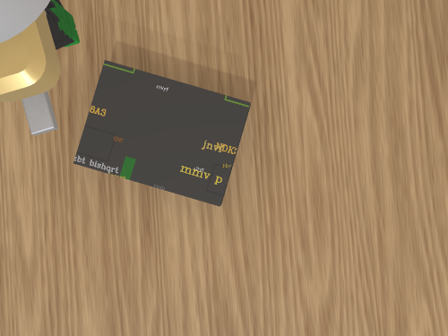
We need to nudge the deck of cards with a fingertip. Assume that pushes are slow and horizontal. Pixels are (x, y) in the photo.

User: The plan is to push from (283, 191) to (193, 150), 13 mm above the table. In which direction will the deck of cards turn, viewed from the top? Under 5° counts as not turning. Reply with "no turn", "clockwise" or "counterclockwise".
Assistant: no turn
